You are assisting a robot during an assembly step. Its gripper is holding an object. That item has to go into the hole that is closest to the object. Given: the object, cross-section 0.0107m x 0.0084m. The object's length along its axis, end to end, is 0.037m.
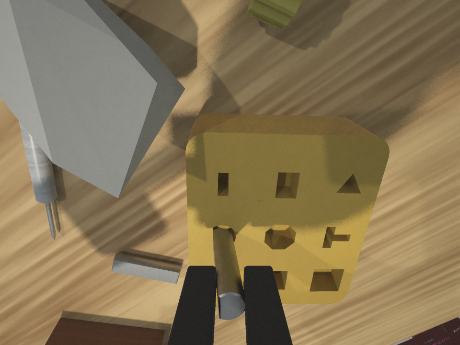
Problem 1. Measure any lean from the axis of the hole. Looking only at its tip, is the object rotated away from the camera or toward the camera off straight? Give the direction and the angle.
Away from the camera, 5°
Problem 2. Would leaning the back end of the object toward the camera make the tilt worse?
Yes
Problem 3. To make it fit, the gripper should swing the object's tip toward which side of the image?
Right
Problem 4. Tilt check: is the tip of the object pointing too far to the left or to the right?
left
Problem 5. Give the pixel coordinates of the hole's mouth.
[221, 236]
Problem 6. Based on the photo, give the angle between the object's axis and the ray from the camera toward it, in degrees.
34
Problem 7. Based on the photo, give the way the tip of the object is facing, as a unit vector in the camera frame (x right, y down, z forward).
[-0.11, -0.34, 0.93]
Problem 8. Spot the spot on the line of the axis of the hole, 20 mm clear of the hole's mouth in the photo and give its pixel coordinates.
[222, 271]
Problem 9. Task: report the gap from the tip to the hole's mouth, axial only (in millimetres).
1.7
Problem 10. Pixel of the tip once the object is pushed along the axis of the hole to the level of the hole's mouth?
[220, 235]
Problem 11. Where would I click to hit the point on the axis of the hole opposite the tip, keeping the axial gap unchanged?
[221, 239]
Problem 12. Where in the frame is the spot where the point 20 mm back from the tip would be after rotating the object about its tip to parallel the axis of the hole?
[220, 274]
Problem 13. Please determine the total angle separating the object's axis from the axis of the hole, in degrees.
6
